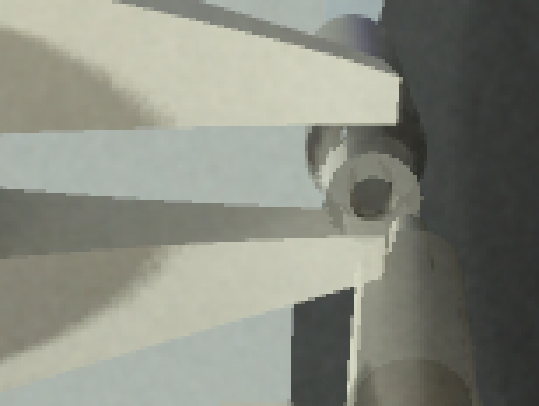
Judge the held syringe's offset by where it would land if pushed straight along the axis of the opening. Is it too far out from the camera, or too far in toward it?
Too far in toward the camera, 5 mm.

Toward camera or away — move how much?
5 mm away from the camera.

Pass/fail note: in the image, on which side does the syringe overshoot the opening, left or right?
Right

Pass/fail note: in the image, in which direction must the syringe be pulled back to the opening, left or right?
Left

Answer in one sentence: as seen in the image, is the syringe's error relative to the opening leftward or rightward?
Its error is rightward.

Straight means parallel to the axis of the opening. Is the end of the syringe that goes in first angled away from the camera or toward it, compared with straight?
toward

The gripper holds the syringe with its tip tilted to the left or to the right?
The tip is tilted to the right.

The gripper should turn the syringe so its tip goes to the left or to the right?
So the tip goes to the left.

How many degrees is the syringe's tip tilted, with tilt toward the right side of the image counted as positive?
4°
